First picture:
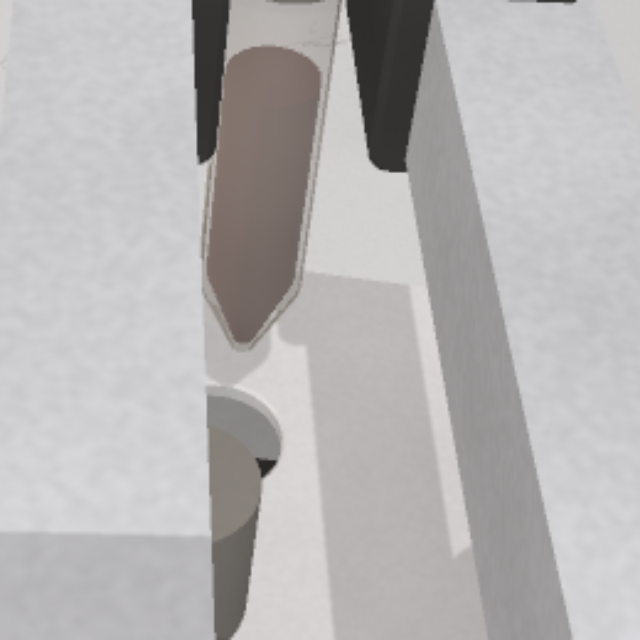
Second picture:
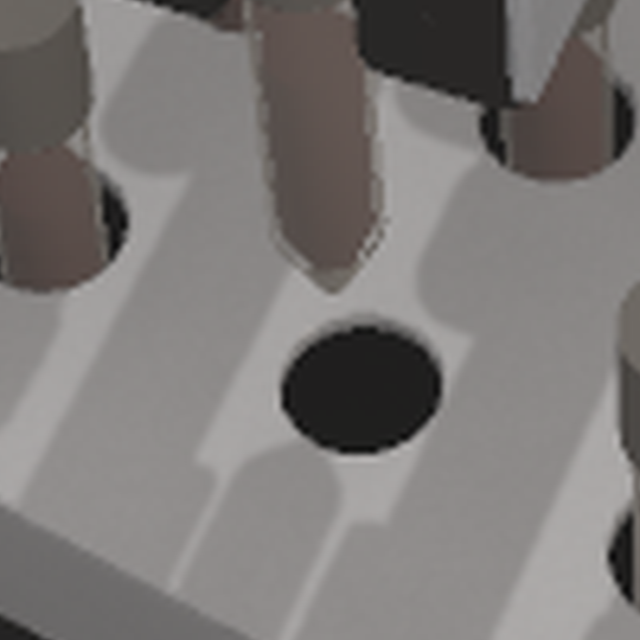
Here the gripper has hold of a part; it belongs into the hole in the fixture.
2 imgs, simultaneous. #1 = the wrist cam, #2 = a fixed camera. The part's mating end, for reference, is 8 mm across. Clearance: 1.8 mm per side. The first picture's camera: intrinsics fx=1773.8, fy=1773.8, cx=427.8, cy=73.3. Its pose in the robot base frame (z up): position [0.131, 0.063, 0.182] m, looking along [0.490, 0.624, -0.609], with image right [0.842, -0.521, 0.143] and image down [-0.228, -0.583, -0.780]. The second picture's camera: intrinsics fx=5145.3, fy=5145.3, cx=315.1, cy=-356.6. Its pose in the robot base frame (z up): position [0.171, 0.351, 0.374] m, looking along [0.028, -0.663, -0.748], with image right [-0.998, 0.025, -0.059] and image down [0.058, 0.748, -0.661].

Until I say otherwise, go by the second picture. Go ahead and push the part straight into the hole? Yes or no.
Yes. It's lined up and straight, so push it straight in.
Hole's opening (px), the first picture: (213, 435)
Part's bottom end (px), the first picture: (242, 342)
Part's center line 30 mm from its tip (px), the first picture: (277, 45)
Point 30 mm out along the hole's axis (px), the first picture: (241, 167)
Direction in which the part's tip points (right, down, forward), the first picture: [-0.14, 0.78, 0.61]
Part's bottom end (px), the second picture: (333, 282)
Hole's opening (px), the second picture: (360, 382)
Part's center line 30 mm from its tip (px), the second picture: (306, 20)
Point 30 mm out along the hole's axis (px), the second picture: (337, 133)
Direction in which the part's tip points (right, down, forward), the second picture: [0.06, 0.66, 0.75]
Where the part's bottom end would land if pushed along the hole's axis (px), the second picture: (342, 374)
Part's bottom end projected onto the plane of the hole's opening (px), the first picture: (231, 437)
